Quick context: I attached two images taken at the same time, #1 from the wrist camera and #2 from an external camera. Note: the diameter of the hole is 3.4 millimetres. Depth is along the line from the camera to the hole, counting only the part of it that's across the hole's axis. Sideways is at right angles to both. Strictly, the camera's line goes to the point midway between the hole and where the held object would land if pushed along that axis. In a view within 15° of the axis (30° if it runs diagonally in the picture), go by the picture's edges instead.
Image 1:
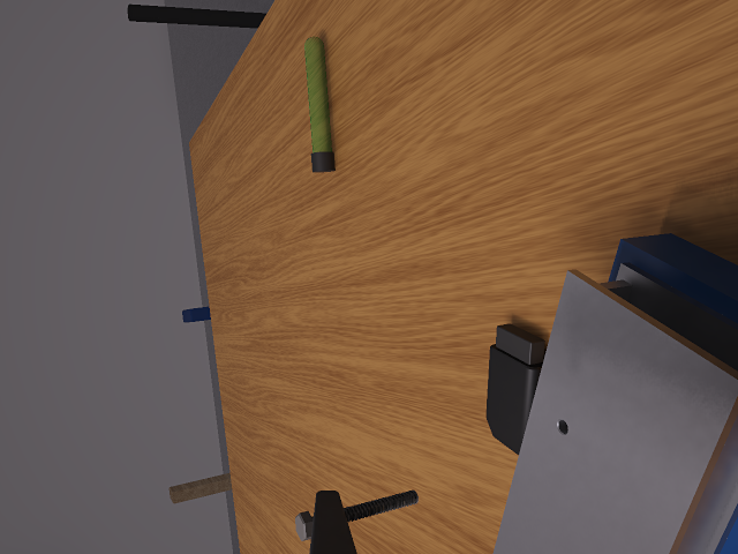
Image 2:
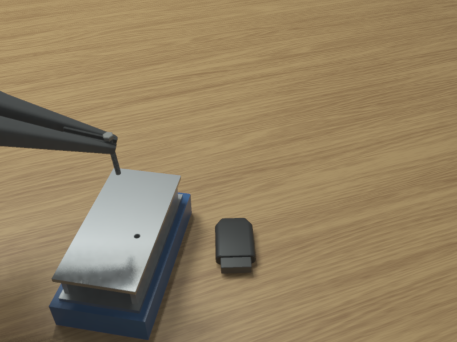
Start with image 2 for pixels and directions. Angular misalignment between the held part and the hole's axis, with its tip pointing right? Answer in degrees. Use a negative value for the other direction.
3
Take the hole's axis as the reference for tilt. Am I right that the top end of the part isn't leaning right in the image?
Yes
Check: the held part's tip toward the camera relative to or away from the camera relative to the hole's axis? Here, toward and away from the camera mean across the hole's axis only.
Away
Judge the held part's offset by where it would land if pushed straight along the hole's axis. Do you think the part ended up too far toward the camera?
No
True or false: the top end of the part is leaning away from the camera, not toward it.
False
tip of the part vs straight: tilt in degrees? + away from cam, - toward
+3°
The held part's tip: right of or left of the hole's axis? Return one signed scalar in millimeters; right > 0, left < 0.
-4
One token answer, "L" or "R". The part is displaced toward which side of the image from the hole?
L
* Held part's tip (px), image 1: (415, 496)
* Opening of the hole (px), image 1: (562, 427)
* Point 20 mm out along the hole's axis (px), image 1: (495, 444)
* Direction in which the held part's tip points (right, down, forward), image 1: [0.88, -0.07, 0.47]
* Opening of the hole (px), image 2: (137, 236)
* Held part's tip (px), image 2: (118, 173)
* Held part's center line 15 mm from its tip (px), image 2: (112, 152)
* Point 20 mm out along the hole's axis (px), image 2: (132, 211)
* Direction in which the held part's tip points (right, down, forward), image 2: [0.05, 0.73, 0.69]
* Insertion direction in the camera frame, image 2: [0.00, 0.77, 0.64]
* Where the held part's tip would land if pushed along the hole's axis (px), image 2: (129, 231)
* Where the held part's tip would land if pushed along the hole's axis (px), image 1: (574, 450)
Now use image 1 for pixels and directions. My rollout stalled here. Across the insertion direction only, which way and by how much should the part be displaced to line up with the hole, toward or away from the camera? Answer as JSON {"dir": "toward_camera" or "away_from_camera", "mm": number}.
{"dir": "away_from_camera", "mm": 1}
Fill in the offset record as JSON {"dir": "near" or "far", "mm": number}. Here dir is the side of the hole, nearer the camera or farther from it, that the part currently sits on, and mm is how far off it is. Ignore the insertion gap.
{"dir": "near", "mm": 1}
